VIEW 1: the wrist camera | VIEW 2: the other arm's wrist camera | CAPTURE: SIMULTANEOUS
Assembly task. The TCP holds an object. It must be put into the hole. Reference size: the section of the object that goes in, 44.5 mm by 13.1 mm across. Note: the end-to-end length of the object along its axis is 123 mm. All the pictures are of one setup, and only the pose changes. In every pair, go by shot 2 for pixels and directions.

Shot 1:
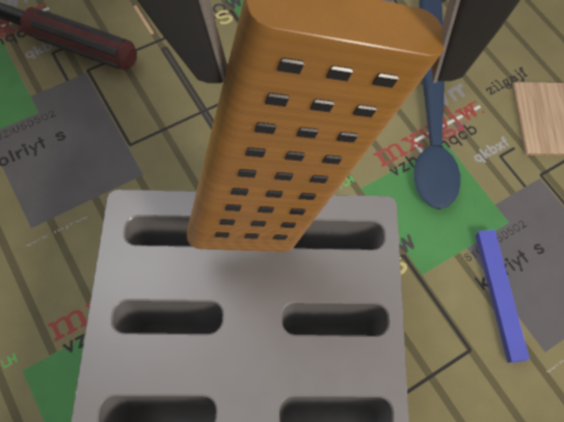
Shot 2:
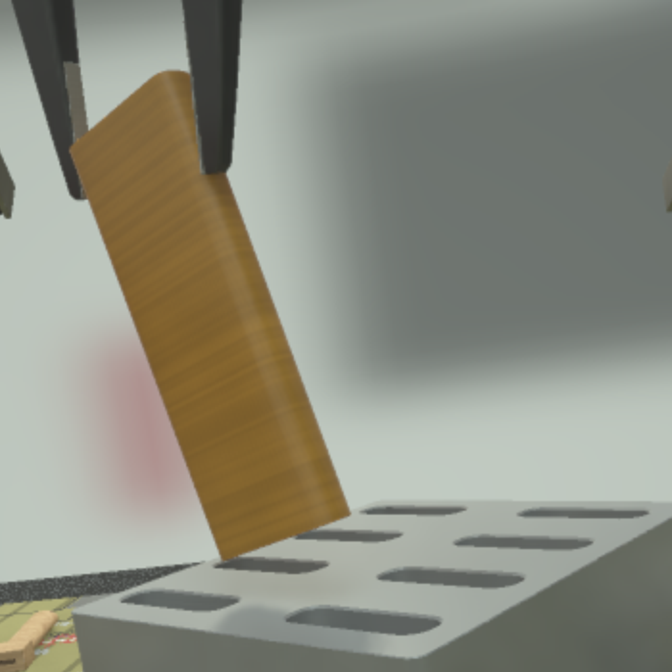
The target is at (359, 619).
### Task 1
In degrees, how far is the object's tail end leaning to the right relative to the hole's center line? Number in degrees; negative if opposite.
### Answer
-11.7
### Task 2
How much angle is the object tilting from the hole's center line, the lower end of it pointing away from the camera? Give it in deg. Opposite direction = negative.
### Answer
-10.3
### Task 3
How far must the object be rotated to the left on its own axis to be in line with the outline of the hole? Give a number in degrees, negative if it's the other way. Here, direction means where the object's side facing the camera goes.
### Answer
5.1
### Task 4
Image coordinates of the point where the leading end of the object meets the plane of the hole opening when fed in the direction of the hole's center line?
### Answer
(294, 600)

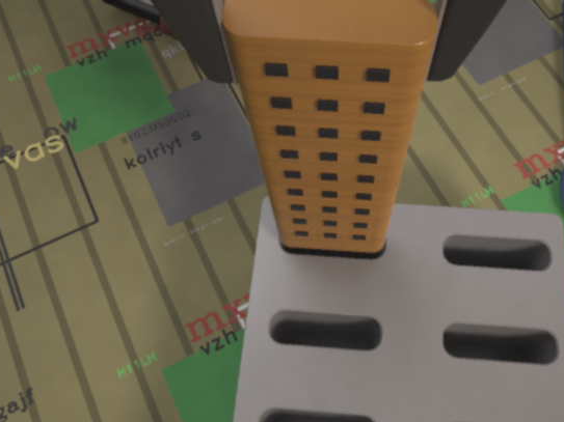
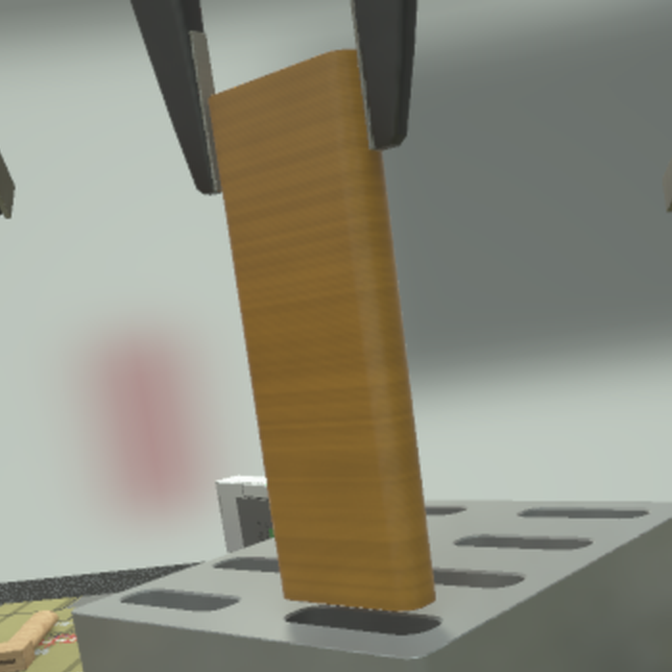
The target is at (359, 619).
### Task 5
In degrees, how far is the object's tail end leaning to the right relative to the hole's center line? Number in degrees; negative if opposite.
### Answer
0.3
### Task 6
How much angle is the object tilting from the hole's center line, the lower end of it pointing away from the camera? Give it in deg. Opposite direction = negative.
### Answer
0.1
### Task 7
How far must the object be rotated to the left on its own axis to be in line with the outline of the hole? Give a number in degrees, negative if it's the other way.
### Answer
0.0
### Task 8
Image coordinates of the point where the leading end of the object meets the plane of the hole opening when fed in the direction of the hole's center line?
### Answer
(359, 619)

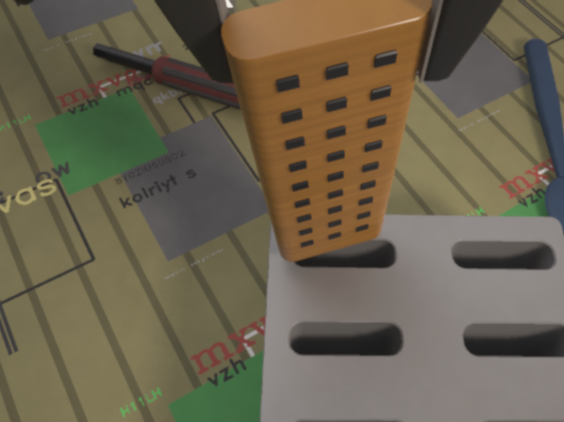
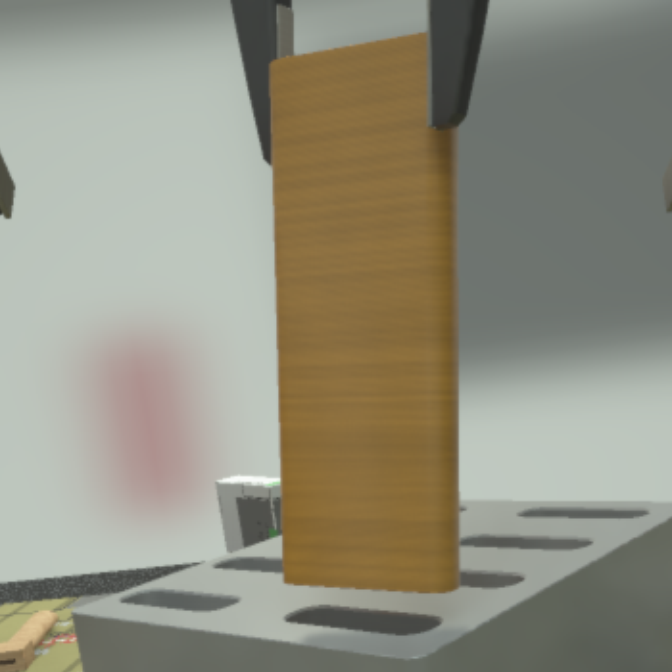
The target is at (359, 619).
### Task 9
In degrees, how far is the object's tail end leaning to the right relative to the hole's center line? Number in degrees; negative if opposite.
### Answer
7.0
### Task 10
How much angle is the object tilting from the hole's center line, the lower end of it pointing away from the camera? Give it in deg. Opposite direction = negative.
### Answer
-4.4
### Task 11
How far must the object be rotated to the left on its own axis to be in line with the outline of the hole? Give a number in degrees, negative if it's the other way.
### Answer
16.6
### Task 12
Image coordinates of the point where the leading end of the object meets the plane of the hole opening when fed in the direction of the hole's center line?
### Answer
(374, 624)
